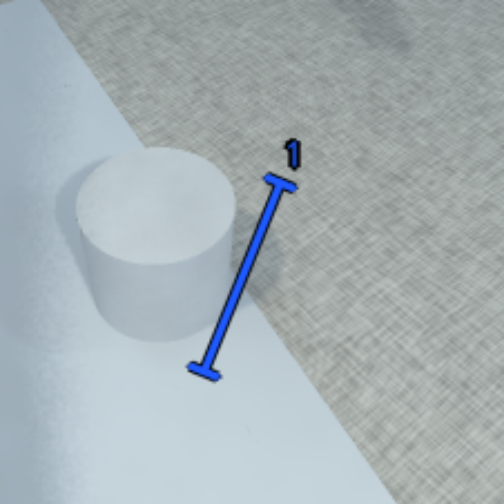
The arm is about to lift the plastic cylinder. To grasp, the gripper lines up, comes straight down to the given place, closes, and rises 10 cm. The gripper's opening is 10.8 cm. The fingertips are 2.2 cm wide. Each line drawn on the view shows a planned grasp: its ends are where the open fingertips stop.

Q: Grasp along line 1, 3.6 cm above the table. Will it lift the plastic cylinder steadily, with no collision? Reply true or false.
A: false
